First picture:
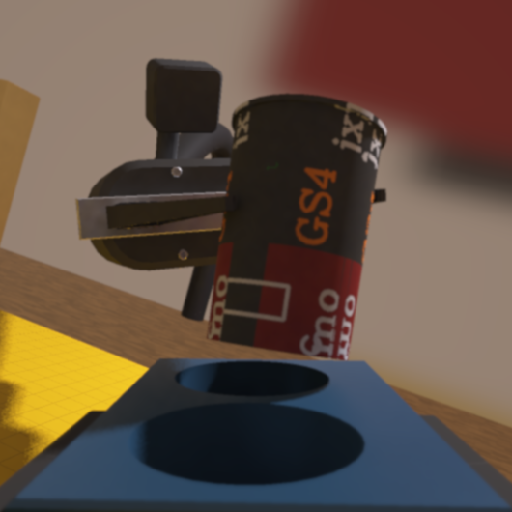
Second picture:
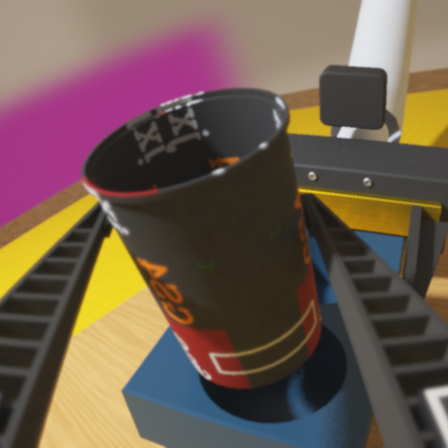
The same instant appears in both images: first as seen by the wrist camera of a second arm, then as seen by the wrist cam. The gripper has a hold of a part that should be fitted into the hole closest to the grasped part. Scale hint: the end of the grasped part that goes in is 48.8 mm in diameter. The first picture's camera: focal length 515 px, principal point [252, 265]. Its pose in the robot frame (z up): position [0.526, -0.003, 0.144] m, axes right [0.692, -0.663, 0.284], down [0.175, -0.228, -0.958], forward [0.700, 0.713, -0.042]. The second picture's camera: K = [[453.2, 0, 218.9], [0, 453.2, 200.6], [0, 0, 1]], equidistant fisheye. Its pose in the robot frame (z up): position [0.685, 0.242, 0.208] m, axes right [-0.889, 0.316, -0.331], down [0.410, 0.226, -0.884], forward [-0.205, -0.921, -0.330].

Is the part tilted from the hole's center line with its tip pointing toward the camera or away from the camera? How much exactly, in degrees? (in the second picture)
away, 5°
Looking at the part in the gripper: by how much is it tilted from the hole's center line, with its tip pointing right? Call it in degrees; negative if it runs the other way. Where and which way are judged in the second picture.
+10
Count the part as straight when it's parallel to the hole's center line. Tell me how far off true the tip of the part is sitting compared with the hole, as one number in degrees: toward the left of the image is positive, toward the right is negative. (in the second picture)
-10°
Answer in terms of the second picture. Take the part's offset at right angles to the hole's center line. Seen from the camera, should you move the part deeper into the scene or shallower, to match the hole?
Shallower
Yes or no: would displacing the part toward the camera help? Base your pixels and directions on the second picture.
Yes
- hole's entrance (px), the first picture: [252, 375]
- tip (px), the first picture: [276, 349]
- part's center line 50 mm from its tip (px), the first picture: [296, 208]
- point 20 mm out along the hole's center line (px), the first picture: [252, 319]
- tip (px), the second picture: [253, 330]
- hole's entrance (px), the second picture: [272, 361]
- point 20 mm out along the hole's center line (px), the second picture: [271, 323]
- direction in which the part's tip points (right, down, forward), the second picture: [0.28, 0.81, 0.52]
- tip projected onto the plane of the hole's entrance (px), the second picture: [254, 349]
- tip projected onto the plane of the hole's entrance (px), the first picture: [276, 378]
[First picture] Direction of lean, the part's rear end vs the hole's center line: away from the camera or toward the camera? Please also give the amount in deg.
away, 8°
